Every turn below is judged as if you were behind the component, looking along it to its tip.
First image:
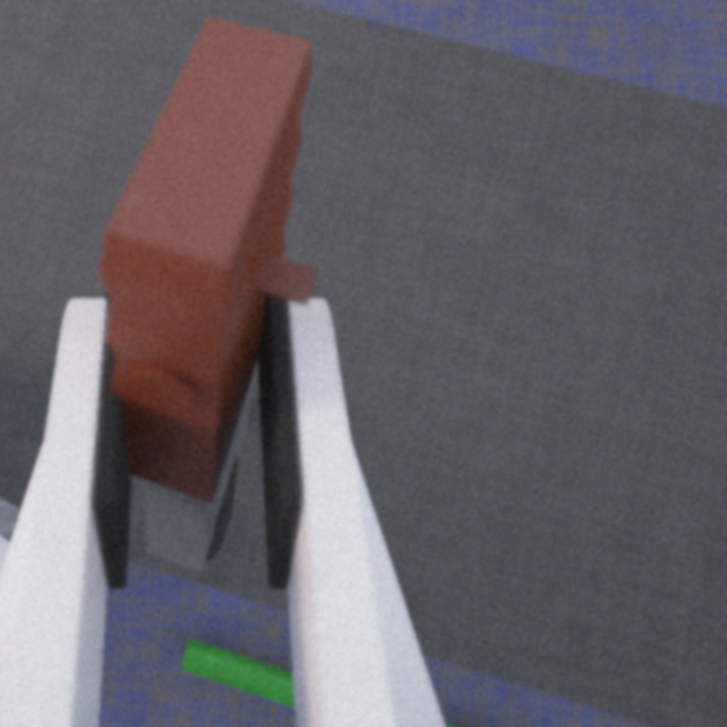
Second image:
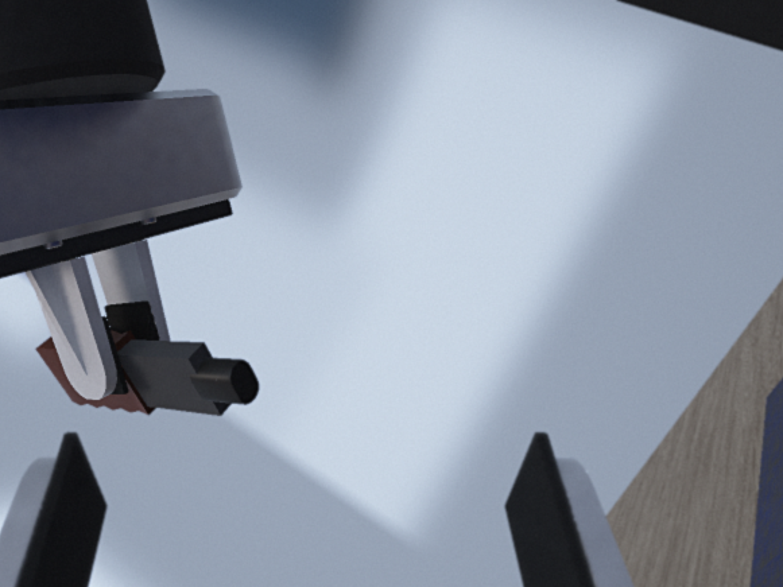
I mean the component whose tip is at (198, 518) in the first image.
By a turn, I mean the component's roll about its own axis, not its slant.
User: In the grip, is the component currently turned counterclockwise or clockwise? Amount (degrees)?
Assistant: clockwise, 19 degrees
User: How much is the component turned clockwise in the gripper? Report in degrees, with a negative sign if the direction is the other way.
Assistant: 19
